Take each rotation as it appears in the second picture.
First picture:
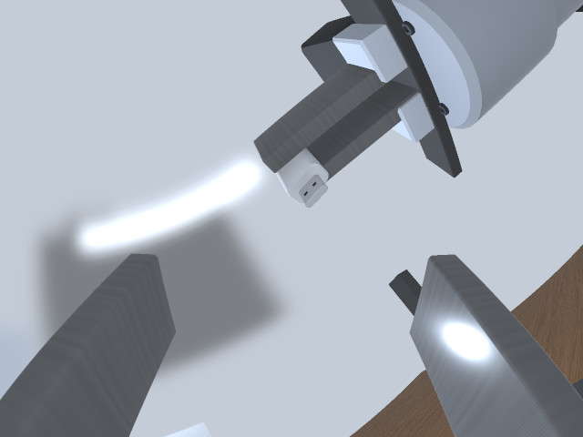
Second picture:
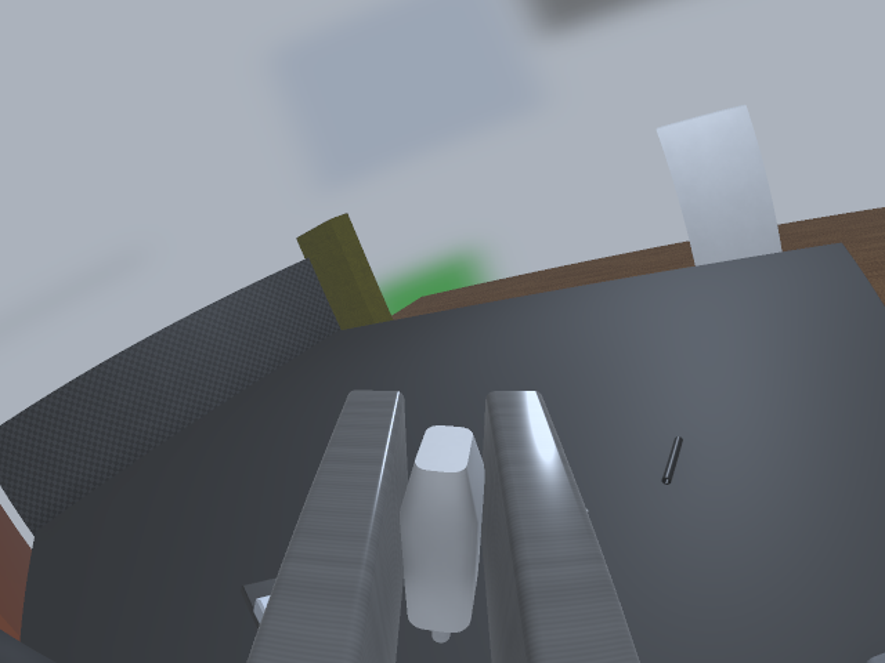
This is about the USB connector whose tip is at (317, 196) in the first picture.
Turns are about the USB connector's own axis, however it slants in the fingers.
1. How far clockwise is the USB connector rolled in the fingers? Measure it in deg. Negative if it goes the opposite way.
9
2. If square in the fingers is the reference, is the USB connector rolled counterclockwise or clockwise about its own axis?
clockwise
